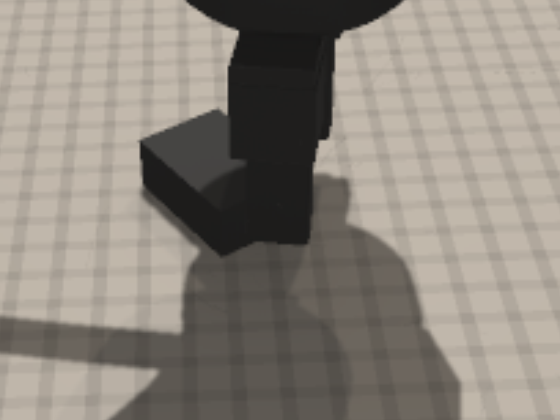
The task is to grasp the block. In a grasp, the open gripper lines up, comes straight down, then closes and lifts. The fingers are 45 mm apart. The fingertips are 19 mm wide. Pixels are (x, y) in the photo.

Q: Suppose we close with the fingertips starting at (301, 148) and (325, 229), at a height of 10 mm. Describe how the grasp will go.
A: A finger catches its edge, and pushes it aside.
